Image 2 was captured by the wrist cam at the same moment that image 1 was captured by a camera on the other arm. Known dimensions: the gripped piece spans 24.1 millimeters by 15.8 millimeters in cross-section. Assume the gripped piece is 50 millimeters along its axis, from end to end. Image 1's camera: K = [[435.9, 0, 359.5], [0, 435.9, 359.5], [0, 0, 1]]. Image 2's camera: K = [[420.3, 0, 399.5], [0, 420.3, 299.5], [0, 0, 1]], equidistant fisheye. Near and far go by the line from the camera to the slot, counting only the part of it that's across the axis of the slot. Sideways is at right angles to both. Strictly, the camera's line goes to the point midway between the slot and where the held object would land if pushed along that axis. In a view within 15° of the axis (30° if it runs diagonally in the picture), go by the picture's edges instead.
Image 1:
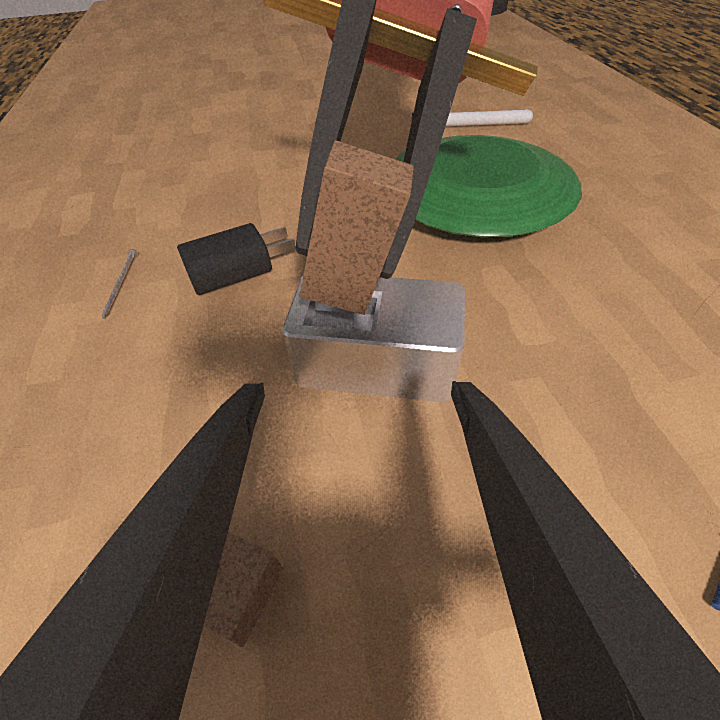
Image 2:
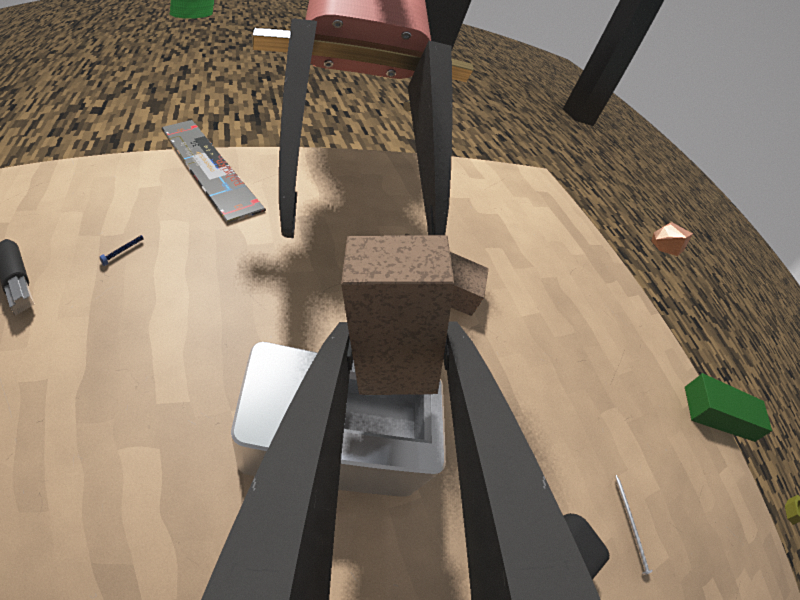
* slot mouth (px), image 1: (340, 307)
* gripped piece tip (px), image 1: (335, 292)
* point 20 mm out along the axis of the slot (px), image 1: (336, 267)
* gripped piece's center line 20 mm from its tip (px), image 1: (347, 249)
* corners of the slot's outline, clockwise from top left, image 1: (312, 289), (377, 294), (370, 327), (301, 321)
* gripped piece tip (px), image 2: (398, 373)
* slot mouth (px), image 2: (387, 406)
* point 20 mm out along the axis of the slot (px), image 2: (405, 378)
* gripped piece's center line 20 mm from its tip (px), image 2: (398, 336)
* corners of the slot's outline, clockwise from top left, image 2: (350, 376), (425, 388), (426, 437), (345, 426)
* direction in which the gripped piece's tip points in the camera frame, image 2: [0.00, 0.66, 0.75]
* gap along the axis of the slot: 13 mm
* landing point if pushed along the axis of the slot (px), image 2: (387, 392)
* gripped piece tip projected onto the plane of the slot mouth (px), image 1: (338, 317)
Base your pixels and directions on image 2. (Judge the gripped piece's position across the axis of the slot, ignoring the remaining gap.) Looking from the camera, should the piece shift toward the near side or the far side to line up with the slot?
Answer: Near side
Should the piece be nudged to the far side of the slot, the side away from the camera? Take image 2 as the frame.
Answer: No
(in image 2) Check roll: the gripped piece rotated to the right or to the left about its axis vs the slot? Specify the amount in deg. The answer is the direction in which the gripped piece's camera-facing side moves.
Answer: 1 deg right
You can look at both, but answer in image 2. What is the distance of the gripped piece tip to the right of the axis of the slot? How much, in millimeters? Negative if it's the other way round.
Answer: -3
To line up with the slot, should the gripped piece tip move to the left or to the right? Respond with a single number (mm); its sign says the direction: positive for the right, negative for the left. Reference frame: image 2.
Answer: 3
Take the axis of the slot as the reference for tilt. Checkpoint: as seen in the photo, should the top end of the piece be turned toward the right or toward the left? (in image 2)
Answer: right
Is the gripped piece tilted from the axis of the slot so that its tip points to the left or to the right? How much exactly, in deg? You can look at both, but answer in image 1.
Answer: 16 deg left
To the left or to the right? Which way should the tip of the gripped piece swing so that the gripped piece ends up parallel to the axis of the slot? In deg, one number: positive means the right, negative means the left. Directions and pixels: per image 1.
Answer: 16
